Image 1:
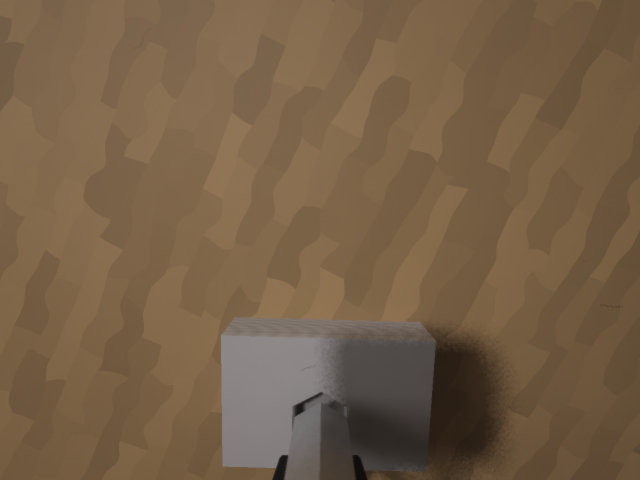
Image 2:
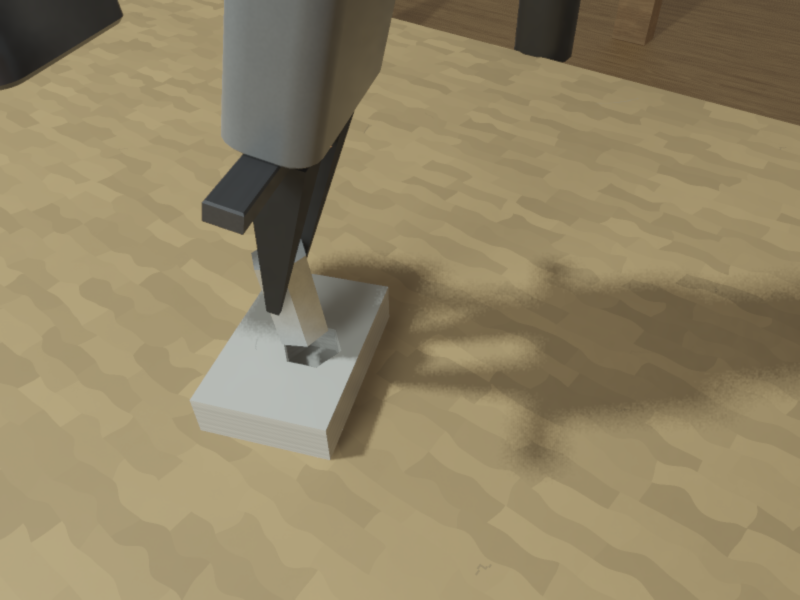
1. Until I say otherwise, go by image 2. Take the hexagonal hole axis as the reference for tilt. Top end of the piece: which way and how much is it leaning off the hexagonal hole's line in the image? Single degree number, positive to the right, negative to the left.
-7°
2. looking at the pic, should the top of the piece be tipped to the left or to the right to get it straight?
right
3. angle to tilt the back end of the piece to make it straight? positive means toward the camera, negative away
+3°
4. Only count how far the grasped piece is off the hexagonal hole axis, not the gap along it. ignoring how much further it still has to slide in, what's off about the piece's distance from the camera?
it's too far
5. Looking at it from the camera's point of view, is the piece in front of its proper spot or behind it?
behind
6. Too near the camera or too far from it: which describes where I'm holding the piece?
Too far from it.
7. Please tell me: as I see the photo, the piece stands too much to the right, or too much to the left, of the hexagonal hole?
Too much to the left
